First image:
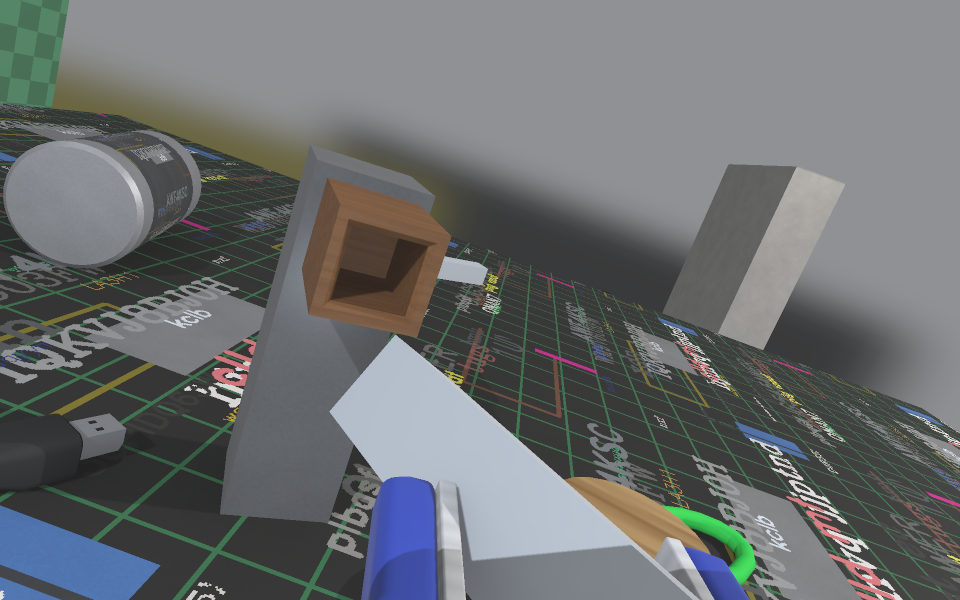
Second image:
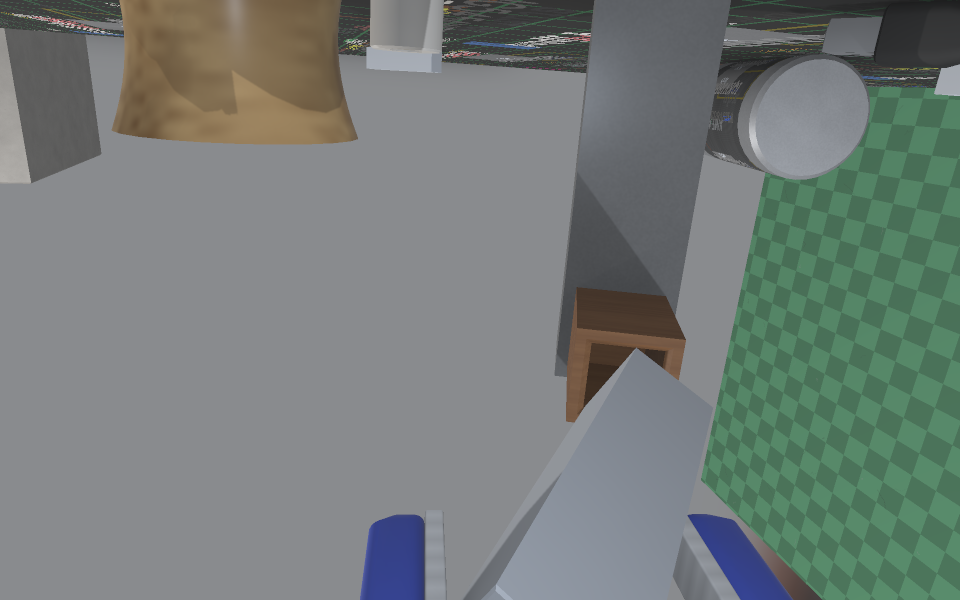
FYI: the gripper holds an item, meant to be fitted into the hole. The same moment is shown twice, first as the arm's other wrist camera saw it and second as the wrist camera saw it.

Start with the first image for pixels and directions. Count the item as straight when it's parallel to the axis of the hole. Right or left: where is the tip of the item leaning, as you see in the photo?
left
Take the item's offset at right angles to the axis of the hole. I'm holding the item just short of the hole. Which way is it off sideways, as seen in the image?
Left.
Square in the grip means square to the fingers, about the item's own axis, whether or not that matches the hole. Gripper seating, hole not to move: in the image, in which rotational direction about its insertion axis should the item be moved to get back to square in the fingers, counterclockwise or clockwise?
Counterclockwise
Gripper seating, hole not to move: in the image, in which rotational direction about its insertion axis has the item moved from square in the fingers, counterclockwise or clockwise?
Clockwise
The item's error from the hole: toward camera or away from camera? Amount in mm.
Away from camera, 7.7 mm.
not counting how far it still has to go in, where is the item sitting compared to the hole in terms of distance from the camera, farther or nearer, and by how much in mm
farther, 7.7 mm
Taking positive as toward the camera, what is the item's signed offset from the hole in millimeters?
-7.7 mm
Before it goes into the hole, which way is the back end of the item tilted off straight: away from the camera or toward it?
The back end is tilted 10° away from the camera.
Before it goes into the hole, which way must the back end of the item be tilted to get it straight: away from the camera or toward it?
The back end must be tilted 10° toward the camera.
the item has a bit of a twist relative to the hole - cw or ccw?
cw
